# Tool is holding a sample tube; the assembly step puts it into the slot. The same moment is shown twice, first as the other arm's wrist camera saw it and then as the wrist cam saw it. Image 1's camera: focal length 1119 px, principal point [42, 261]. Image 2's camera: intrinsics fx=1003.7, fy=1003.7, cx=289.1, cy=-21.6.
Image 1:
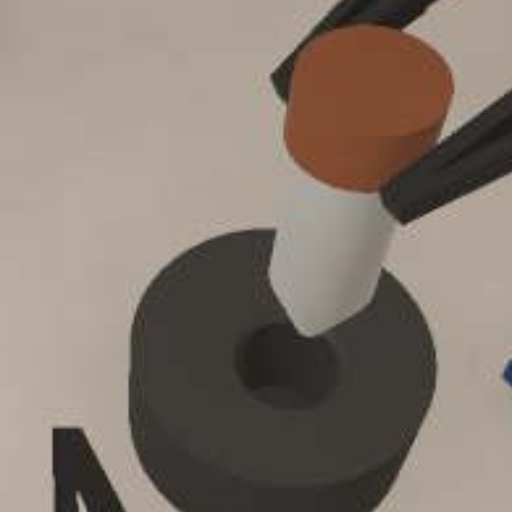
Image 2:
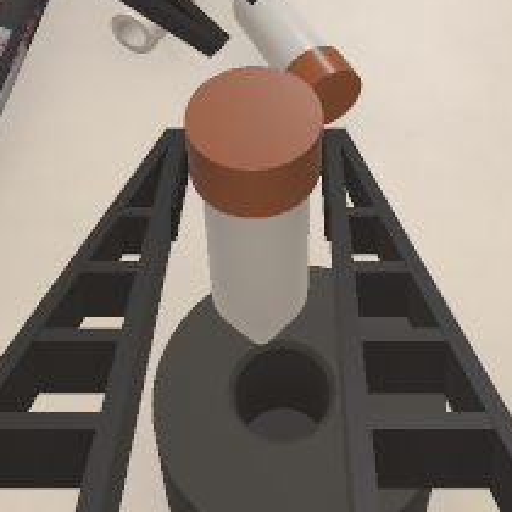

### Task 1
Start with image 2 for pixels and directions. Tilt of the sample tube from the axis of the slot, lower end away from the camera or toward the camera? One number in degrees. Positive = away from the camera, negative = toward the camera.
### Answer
0
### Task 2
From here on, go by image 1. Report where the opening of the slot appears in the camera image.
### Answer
[289, 360]
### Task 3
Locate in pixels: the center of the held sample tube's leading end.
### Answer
[309, 326]
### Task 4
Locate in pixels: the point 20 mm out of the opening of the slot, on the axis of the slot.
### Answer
[303, 303]
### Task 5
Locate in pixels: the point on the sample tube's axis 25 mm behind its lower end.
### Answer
[330, 243]
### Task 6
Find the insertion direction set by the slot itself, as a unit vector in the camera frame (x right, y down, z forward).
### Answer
[0.06, 0.58, 0.81]
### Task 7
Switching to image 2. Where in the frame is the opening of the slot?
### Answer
[281, 389]
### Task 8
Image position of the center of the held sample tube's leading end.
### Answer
[261, 333]
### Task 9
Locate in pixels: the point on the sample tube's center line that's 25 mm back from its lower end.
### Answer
[258, 257]
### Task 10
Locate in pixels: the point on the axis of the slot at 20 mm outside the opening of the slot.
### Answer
[281, 336]
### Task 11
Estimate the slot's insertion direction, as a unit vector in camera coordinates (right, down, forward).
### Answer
[0.00, 0.76, 0.65]
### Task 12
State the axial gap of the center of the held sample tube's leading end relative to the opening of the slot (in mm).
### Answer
18.6 mm
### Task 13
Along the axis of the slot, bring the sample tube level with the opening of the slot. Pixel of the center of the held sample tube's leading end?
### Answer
[262, 382]
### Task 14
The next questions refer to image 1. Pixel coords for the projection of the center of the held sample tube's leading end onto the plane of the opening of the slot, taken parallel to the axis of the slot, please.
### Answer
[295, 378]
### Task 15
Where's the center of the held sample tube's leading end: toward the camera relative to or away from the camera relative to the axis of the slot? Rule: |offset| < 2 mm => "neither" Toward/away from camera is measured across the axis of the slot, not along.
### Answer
Toward
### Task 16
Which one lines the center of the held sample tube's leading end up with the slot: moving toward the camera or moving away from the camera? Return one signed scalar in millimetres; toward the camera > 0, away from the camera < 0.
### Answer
-3.6
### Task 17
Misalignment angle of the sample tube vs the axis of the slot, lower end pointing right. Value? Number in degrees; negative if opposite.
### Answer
0
